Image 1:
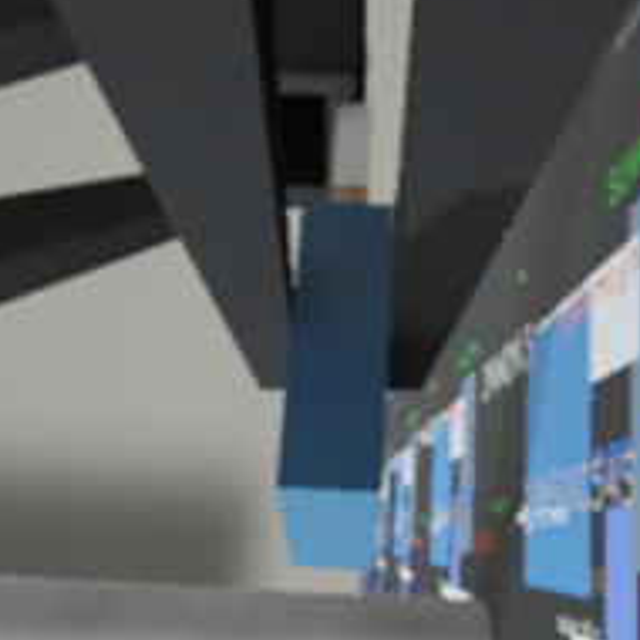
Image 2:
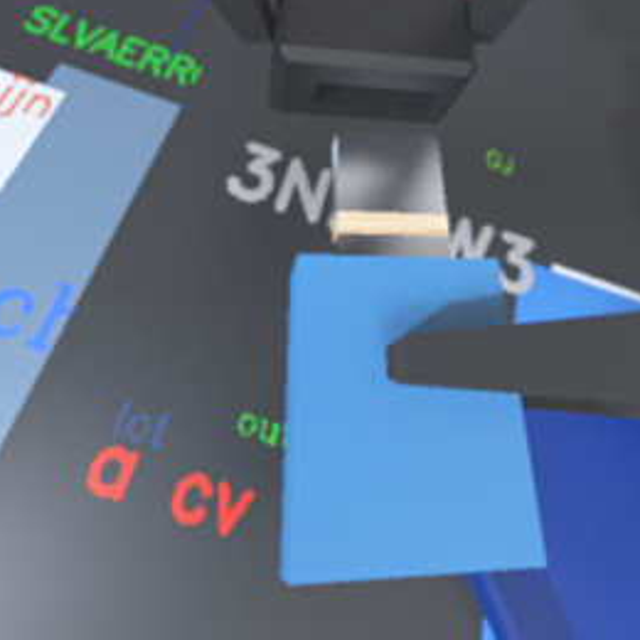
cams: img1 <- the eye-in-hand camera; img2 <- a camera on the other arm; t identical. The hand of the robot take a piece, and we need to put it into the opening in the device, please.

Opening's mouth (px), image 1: (302, 143)
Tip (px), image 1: (354, 146)
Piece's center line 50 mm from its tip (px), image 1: (336, 433)
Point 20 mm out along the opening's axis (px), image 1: (299, 243)
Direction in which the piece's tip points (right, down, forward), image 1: [0.04, -0.90, 0.43]
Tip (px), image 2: (384, 138)
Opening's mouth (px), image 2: (374, 98)
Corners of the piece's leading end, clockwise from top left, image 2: (339, 129), (434, 135), (427, 146), (335, 141)
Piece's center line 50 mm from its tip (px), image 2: (403, 444)
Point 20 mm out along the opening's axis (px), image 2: (377, 204)
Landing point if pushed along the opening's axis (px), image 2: (384, 120)
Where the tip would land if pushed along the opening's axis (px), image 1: (354, 128)
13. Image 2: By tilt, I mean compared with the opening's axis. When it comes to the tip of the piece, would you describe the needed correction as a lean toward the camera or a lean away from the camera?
Toward
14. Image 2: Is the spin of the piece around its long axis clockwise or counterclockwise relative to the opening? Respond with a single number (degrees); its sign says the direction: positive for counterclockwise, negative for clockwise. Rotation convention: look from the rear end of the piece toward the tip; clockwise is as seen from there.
1
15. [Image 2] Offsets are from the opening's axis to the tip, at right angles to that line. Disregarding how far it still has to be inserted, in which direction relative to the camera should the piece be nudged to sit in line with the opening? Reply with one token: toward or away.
toward
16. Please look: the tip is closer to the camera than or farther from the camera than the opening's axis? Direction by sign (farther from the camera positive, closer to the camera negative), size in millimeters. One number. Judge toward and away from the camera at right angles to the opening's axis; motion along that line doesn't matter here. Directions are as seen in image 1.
-3.9
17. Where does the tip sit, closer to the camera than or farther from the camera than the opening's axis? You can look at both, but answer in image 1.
Closer
